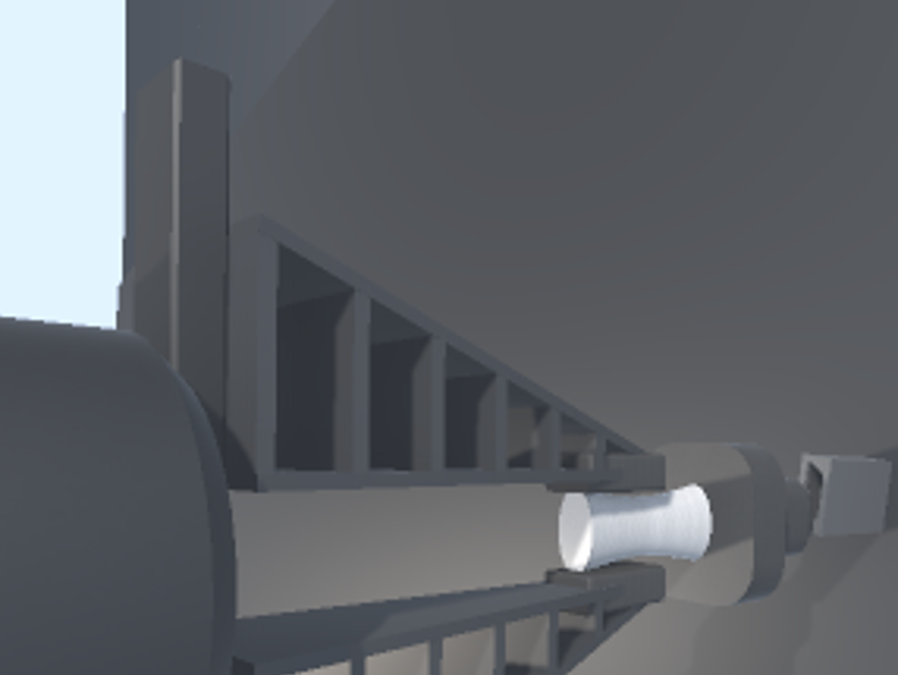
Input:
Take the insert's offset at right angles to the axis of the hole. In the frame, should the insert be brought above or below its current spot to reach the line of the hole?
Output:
Above
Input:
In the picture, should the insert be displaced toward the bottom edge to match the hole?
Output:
No
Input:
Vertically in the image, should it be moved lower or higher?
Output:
Higher
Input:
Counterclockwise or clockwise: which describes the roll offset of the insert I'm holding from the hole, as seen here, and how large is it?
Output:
Counterclockwise, 8°.
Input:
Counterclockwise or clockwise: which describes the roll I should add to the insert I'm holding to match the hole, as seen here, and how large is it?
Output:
Clockwise, 8°.
